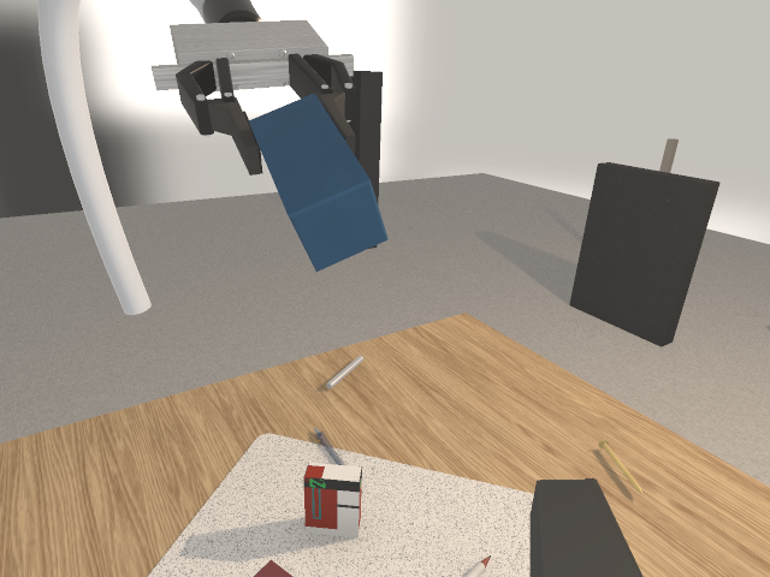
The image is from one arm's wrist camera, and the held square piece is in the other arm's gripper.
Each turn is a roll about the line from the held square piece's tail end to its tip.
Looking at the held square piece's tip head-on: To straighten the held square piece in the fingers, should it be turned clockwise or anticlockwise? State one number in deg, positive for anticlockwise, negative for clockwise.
-18.5

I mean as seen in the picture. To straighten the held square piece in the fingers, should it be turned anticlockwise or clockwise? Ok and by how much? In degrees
18.5 degrees clockwise

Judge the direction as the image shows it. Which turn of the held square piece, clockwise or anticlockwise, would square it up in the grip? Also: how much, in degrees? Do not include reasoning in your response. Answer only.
18.5 degrees clockwise

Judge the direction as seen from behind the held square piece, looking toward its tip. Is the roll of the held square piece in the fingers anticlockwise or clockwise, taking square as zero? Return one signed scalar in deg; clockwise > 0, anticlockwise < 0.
18.5
